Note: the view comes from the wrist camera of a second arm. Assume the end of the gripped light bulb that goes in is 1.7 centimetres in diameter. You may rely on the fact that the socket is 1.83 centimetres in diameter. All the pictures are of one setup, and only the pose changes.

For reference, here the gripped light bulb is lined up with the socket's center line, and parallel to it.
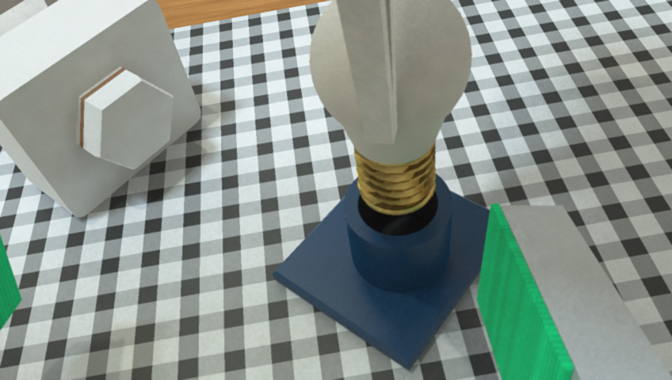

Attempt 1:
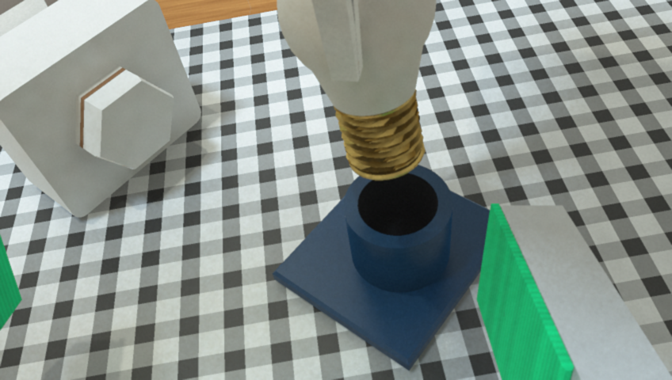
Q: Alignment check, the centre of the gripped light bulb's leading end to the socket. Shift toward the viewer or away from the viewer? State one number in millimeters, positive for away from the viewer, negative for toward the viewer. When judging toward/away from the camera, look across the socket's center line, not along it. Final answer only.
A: -3
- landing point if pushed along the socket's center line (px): (388, 191)

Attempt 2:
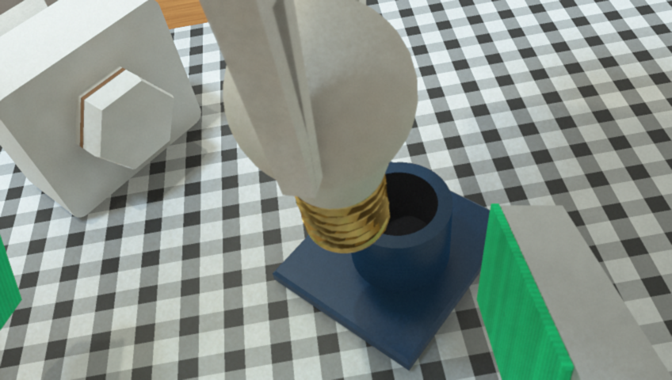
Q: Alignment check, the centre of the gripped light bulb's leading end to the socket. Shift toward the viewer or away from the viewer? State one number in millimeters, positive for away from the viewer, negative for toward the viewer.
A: 14
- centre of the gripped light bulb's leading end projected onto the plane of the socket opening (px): (353, 258)

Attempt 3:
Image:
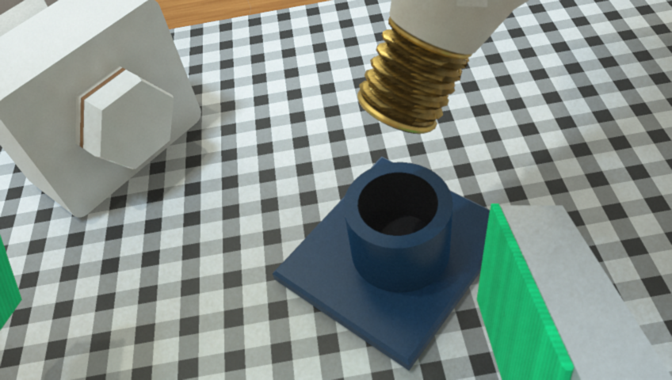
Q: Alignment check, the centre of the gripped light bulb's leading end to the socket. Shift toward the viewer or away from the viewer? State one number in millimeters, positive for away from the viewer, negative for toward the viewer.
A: -2
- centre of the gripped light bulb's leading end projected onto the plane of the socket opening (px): (399, 196)
